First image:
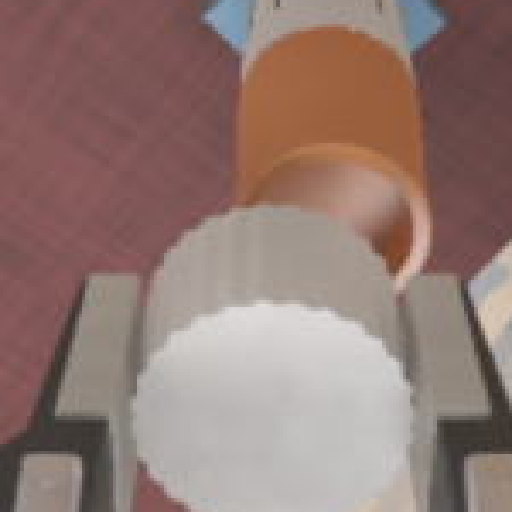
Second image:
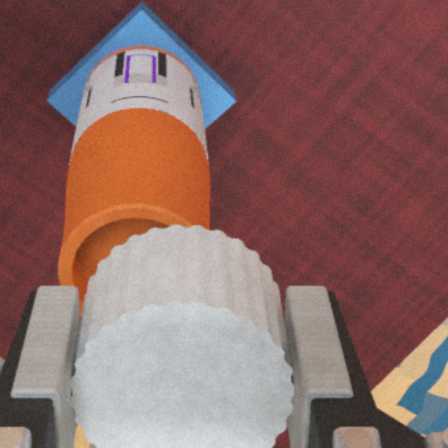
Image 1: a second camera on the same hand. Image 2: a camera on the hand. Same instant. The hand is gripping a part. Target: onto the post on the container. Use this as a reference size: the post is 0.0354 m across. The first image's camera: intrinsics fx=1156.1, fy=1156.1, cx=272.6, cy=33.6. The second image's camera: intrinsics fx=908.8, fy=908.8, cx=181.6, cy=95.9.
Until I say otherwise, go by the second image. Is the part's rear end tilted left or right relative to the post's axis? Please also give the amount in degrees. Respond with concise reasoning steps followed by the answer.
Leading end at [182, 310]
20 mm back along its center line: [182, 374]
If it were straight, that would be at [185, 373]
The difference has a component of 2.9 px left
At about 5.34 px/mm, that's 2.9 / 5.34 = 0.5 mm
Its rear end leans asin(0.5 / 20) = 1° that way, so its leading end points right
Answer: 1 degree left

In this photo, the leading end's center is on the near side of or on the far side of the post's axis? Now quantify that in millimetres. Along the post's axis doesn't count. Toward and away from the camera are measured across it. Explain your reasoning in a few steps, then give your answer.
The second image: leading end at [182, 310], post at [135, 273]
The first image: leading end at [272, 312], post at [332, 234]
Let g be the gap along the axis, d the offset away from the second image's camera, and s the offset to the right in the second image
s ≈ 10.2 mm
In the second image it looks 7.2 mm out along the axis: 0.55 g + 0.84 d - 0.04 s = 7.2
In the first image it looks 12.3 mm out along the axis: 0.53 g - 0.85 d - 0.05 s = 12.3
Solving: g = 18.9 mm, d = -3.3 mm
Answer: 3.3 mm to the near side
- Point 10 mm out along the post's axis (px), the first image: [334, 266]
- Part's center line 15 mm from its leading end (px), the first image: [272, 371]
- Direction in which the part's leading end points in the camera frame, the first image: [0.00, -0.38, 0.93]
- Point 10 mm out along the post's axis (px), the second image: [134, 299]
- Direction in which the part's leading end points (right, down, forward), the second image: [0.00, -0.38, 0.93]
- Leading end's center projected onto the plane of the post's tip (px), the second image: [180, 260]
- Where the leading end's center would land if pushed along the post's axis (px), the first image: [275, 248]
